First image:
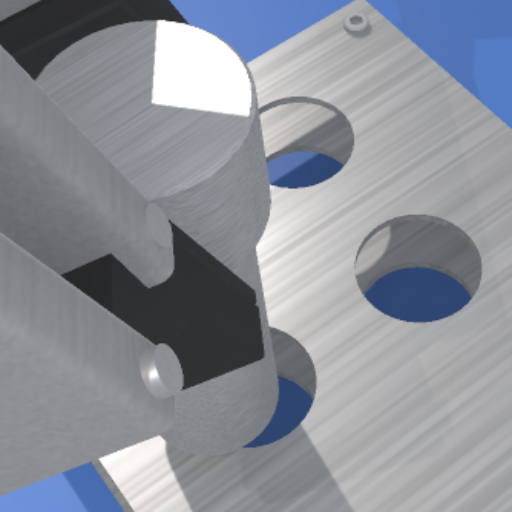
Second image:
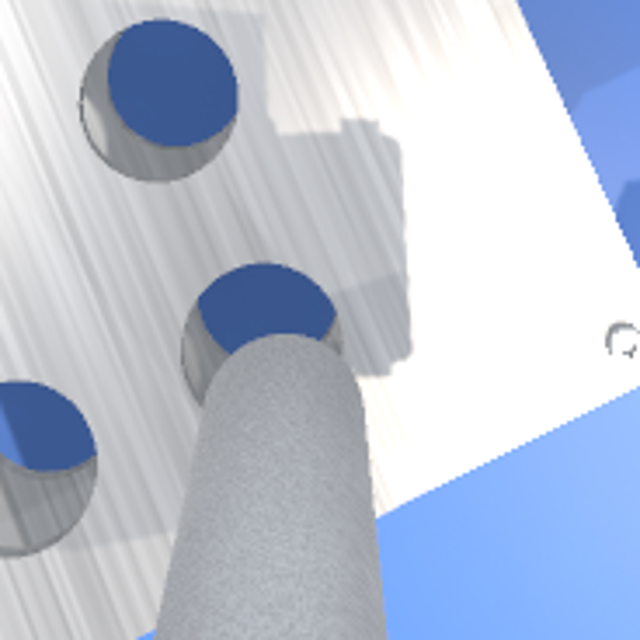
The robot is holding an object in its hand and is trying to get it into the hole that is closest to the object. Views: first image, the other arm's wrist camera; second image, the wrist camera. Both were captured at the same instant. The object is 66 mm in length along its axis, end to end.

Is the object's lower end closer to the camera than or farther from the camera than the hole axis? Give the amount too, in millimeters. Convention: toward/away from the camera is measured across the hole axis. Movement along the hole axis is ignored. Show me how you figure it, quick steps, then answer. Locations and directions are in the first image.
The first image: leading end at (212, 393), hole at (249, 384)
The second image: leading end at (283, 419), hole at (262, 348)
Let g be the gap along the axis, d the offset away from the first image's camera, and s the offset to the right in the first image
s ≈ -5.6 mm
In the first image it looks -0.1 mm out along the axis: 0.47 g + 0.88 d + 0.03 s = -0.1
In the second image it looks 3.5 mm across the axis (right is positive): -0.99 d - 0.13 s = 3.5
Solving: g = 5.4 mm, d = -2.8 mm
=> 2.8 mm closer
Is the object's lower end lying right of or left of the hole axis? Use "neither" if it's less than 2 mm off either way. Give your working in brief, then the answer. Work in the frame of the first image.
Leading end at (212, 393), hole at (249, 384)
Gap along the axis ≈ 5.4 mm
Pushed straight in, it lands at (217, 409)
Its miss has a component of 37.2 px left
Scale that way ≈ 6.67 px/mm
Offset = 37.2 / 6.67 = 5.6 mm
=> left
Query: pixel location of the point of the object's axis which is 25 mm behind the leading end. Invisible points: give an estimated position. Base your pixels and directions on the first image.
(190, 304)
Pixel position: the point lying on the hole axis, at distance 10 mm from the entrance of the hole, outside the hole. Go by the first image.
(242, 352)
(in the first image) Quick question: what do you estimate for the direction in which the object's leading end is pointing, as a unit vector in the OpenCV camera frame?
[0.06, 0.64, 0.77]
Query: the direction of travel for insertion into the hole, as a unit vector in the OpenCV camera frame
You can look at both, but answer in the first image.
[0.06, 0.64, 0.77]
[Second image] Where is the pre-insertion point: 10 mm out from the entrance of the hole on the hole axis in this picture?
(257, 392)
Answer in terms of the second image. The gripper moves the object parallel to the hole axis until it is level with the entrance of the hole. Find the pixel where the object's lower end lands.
(285, 394)
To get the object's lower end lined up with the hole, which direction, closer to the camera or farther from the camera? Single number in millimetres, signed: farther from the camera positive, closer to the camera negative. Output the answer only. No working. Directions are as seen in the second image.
-5.3
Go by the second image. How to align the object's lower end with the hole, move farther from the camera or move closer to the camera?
closer
